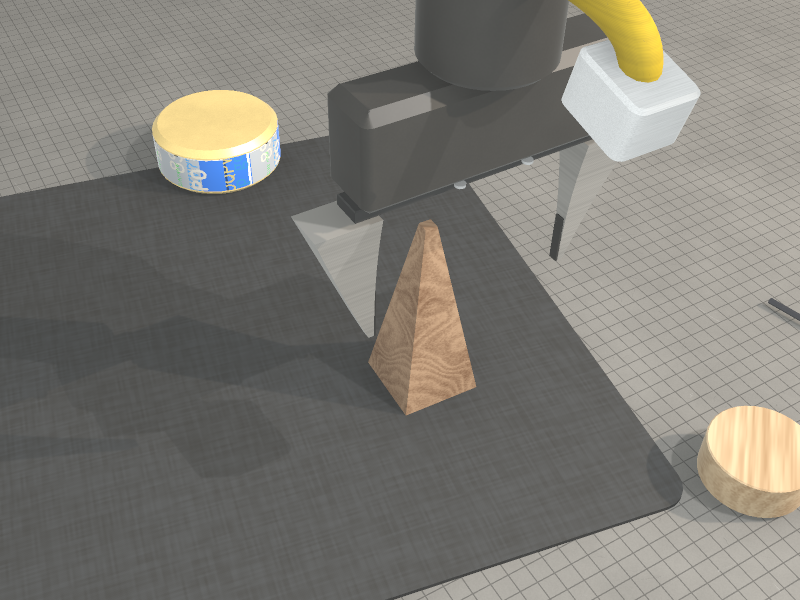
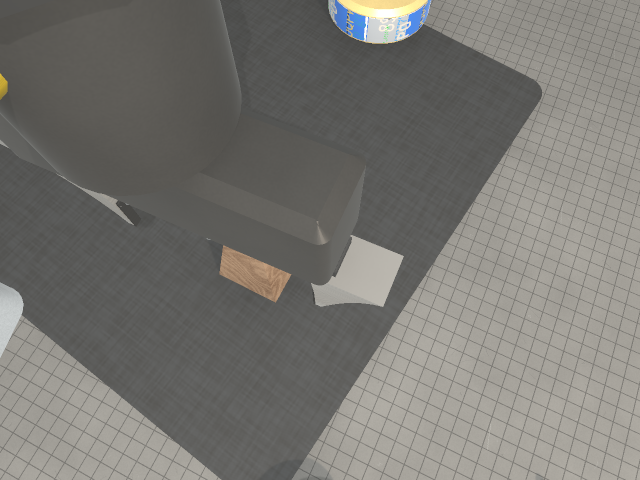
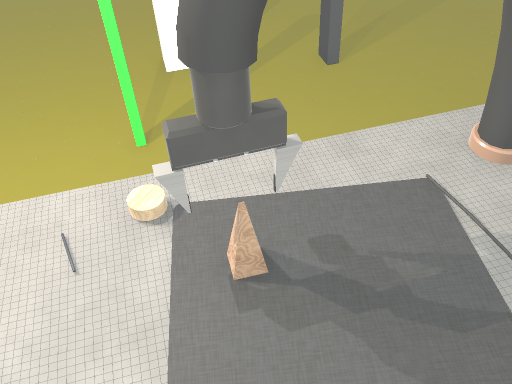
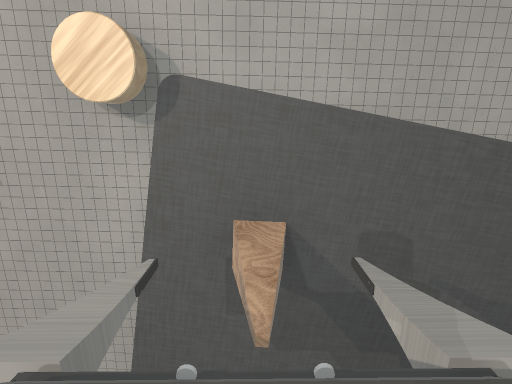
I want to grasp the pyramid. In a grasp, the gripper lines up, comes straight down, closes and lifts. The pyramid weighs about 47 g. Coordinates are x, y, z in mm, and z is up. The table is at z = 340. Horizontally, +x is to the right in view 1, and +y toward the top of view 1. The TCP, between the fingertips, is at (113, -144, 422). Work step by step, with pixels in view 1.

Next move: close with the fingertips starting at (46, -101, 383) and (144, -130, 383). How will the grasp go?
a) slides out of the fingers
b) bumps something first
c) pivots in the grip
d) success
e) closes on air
Open fingertips: (333, 293) and (522, 333)
Their height above the table: 43 mm
Way in: clear.
The fingers overlap it by 61 mm from their tips.
They meet a corner or a slope.
That's too steep for friction to hold.
Answer: a
